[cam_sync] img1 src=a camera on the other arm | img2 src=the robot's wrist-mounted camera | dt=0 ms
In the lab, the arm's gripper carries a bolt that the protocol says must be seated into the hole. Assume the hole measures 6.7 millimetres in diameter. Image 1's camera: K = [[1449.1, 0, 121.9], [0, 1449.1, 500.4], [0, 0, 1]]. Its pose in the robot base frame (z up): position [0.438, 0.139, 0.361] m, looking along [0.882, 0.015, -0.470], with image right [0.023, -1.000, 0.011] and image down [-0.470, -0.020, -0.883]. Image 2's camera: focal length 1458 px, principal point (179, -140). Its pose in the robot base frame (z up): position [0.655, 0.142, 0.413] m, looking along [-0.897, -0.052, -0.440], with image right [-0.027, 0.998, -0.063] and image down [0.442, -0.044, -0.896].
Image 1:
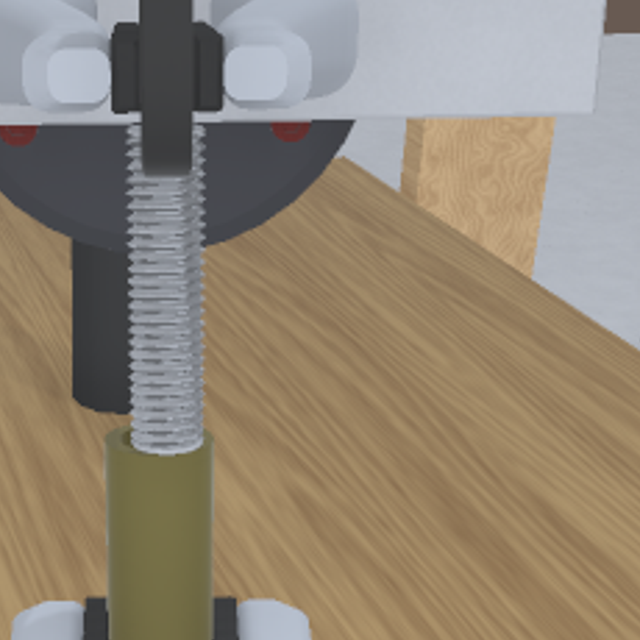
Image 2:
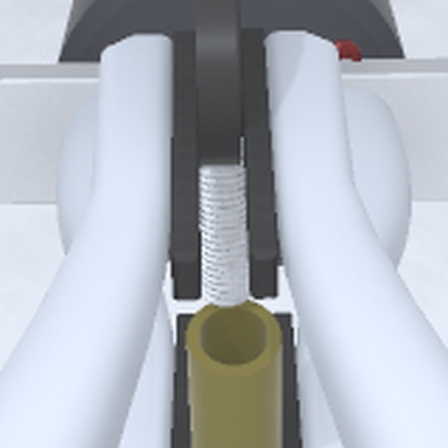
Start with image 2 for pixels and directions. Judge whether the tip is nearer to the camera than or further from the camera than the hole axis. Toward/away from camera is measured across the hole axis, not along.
Further

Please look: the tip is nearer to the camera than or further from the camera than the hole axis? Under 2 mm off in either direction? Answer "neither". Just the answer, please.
Further

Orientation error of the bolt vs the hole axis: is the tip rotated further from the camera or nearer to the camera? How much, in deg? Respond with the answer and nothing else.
0.0 degrees
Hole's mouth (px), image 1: (159, 438)
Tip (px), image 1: (167, 443)
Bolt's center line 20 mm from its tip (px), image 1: (166, 191)
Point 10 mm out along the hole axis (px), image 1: (158, 321)
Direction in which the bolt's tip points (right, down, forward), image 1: [0.02, 0.94, 0.35]
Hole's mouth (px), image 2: (233, 336)
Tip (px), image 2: (226, 284)
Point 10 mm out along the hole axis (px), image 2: (232, 266)
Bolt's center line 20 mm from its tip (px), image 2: (222, 138)
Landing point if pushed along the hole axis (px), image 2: (226, 292)
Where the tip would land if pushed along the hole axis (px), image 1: (167, 458)
